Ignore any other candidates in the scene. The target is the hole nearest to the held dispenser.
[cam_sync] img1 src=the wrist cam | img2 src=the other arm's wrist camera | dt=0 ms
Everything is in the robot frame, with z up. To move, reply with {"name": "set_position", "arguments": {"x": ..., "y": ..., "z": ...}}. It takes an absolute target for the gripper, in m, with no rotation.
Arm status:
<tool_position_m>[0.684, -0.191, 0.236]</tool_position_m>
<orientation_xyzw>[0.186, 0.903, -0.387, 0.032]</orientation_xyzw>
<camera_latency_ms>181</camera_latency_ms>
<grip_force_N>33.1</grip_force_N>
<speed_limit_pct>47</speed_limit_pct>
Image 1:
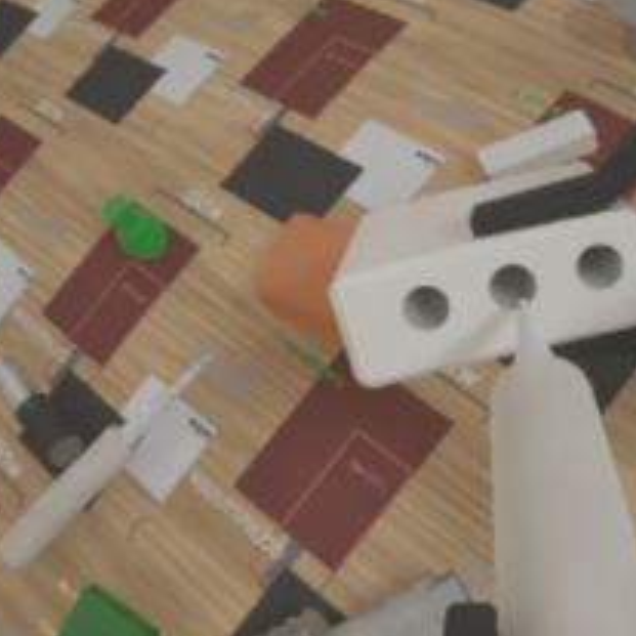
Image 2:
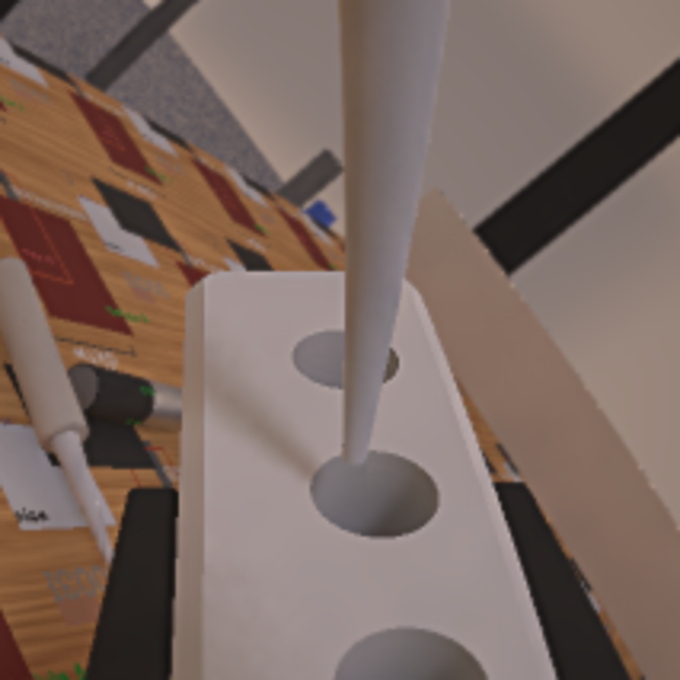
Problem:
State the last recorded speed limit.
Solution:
47%
